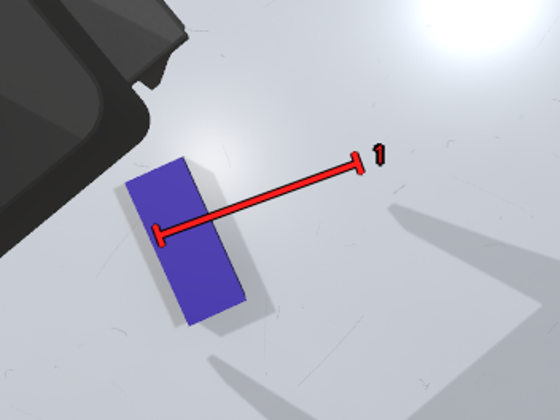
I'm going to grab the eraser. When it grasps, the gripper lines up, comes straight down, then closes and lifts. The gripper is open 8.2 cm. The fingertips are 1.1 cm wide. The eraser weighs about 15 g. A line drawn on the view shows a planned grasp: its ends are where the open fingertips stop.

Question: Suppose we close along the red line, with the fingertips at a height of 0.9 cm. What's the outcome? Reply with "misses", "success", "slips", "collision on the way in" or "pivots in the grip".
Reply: collision on the way in
